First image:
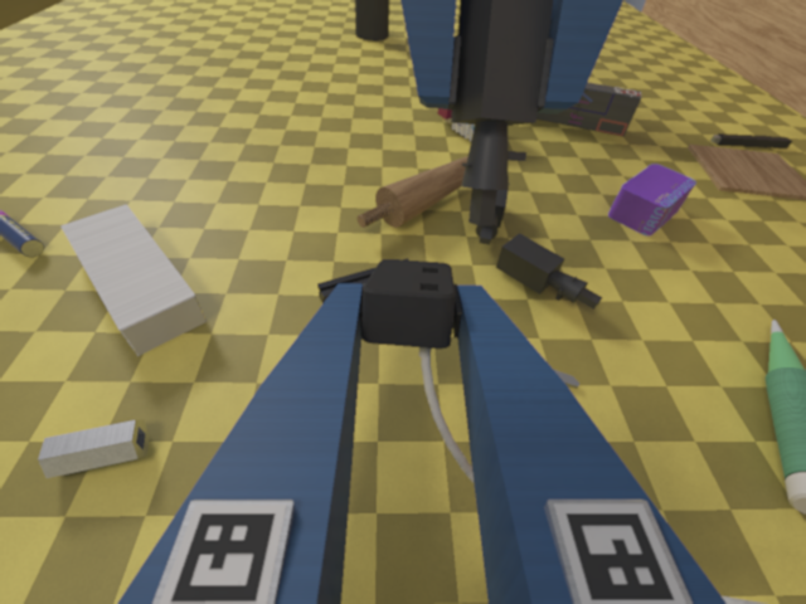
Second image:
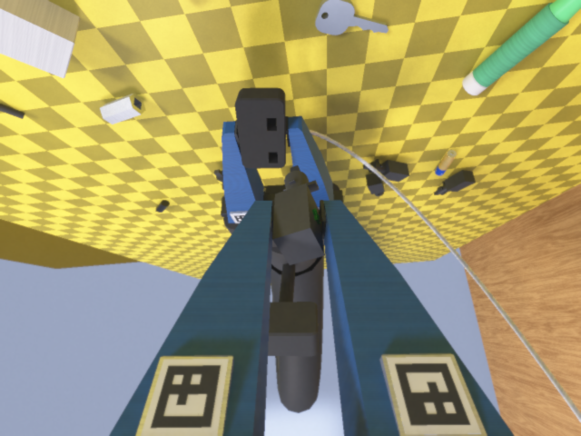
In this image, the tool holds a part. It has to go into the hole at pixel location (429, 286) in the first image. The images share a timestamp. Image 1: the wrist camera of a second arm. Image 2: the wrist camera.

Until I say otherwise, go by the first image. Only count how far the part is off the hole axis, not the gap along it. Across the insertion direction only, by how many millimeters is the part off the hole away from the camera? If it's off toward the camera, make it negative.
+3.8 mm
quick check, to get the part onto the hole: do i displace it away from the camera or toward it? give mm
toward the camera, 3.8 mm
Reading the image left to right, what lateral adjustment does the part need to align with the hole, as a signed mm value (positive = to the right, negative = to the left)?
-12.9 mm
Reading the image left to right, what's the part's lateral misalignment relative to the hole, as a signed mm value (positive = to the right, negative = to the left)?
+12.9 mm
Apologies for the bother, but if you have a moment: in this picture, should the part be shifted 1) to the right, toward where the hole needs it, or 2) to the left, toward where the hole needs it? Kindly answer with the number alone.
2
